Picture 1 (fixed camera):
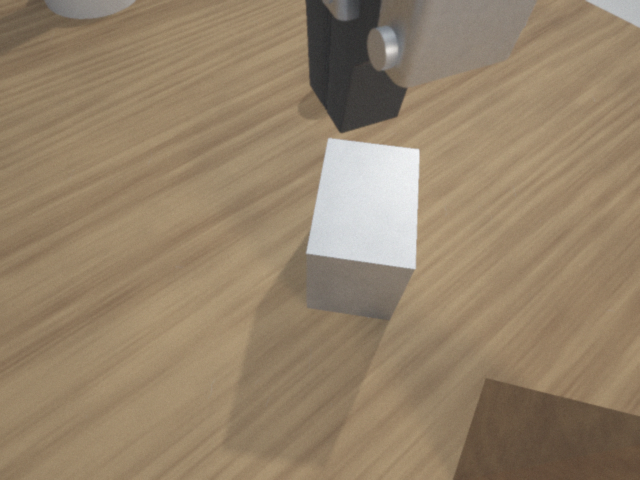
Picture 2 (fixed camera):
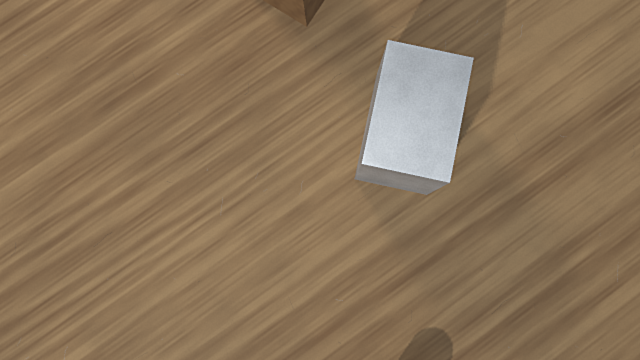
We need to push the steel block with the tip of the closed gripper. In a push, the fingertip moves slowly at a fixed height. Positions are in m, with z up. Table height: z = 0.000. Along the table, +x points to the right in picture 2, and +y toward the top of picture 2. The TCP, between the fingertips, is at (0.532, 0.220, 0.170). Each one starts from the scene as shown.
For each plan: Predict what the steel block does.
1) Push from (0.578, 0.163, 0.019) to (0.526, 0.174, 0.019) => It slides, and turns counterclockwise by about 30° (seen from above).
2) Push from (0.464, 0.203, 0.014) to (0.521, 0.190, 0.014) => It slides, and turns clockwise by about 50° (seen from above).
